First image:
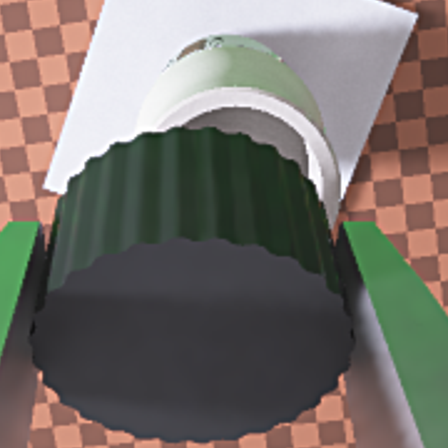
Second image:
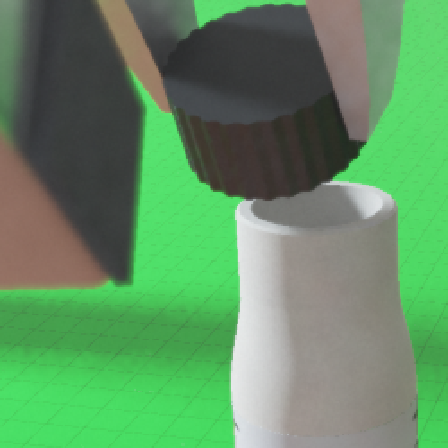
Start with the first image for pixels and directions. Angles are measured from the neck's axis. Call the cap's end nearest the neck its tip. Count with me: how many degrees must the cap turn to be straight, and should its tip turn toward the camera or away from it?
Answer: 25 degrees, away from the camera.
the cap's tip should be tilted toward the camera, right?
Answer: no
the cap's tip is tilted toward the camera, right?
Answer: yes
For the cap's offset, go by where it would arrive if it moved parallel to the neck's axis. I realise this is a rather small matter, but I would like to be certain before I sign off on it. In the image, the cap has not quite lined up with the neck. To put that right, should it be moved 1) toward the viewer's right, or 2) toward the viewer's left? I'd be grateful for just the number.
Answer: 1
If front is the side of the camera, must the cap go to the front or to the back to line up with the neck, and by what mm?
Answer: To the front, 2.5 mm.
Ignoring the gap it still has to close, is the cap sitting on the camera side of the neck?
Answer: No
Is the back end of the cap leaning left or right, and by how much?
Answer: Right, 2°
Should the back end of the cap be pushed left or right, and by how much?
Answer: Left, 2°
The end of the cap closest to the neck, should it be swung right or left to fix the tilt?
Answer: It should be swung right.
